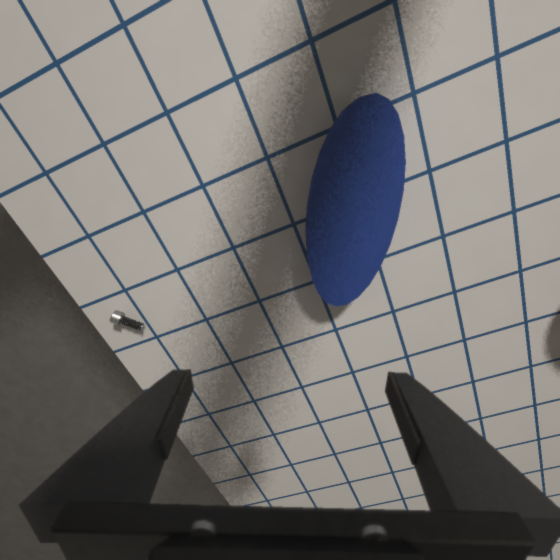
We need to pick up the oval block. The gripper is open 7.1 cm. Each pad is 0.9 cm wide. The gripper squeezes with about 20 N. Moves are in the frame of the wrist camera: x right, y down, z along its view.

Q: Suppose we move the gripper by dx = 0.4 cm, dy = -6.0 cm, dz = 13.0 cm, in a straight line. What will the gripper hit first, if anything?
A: The oval block

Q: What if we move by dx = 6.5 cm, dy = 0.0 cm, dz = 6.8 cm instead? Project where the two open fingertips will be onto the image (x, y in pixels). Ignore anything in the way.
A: [335, 342] and [458, 343]

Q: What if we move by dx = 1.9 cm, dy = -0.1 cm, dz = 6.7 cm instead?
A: [257, 340] and [380, 342]
